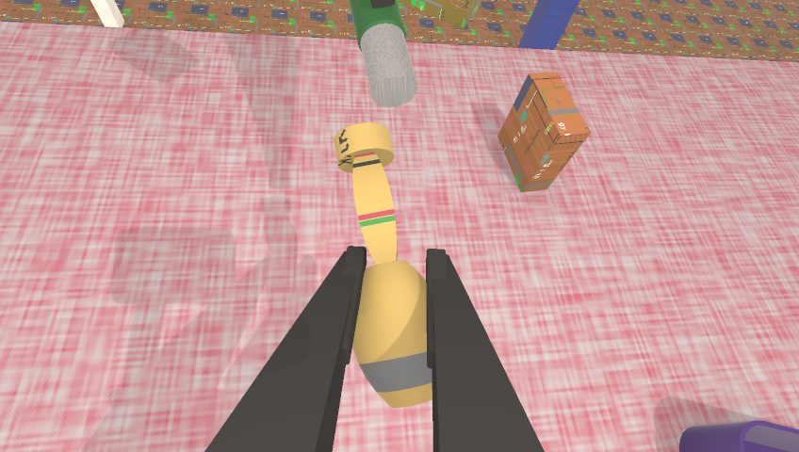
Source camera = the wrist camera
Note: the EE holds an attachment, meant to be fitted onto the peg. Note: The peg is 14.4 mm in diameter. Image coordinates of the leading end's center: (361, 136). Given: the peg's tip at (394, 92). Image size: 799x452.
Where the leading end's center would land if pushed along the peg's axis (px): (359, 128)
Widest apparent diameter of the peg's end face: 47 px
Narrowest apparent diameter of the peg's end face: 29 px
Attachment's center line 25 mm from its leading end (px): (374, 205)
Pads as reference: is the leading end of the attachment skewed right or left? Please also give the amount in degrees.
Left, 13 degrees
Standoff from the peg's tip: 3.2 mm
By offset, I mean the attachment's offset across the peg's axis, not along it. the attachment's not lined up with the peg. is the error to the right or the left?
to the left
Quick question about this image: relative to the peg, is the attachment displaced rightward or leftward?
It's displaced leftward.
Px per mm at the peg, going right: 3.3
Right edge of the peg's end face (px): (417, 87)
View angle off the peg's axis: 53 degrees
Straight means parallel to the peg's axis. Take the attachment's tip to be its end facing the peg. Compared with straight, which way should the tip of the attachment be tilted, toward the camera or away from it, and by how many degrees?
Away from the camera, 5°
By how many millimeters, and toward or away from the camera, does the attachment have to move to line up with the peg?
14.9 mm toward the camera.
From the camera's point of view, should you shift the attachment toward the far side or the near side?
The near side
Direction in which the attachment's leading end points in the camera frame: [-0.19, -0.95, 0.24]
